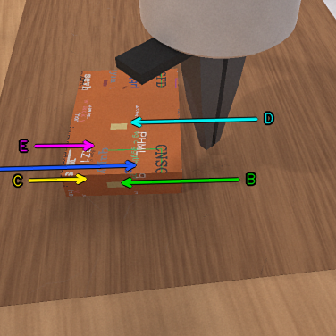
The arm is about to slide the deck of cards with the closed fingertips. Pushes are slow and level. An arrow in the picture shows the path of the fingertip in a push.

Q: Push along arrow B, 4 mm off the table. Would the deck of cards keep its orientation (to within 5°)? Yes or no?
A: No
